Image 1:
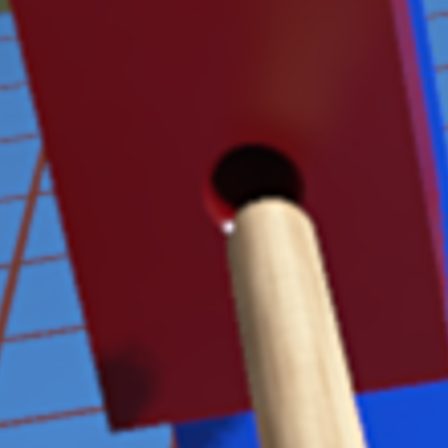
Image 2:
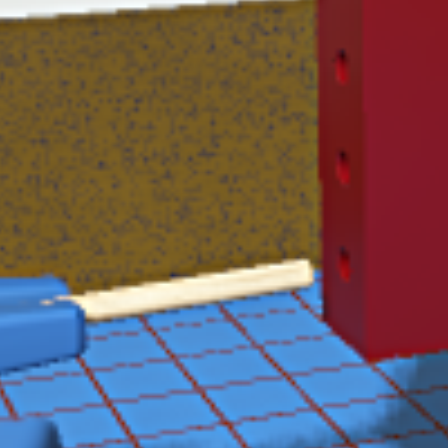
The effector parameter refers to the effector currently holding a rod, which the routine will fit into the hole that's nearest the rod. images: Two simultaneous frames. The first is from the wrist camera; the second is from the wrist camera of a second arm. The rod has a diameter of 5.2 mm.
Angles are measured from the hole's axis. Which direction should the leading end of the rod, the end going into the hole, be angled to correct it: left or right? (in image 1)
right
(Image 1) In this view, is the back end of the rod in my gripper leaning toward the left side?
No
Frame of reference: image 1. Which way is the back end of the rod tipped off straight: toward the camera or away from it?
The back end is tipped toward the camera.
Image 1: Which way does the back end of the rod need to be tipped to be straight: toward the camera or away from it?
The back end needs to be tipped away from the camera.
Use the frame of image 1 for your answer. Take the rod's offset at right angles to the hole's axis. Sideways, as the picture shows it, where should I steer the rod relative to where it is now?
Further left
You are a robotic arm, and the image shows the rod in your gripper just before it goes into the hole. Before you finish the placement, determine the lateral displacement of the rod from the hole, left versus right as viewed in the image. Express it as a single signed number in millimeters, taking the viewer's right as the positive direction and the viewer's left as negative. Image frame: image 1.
+1.1 mm
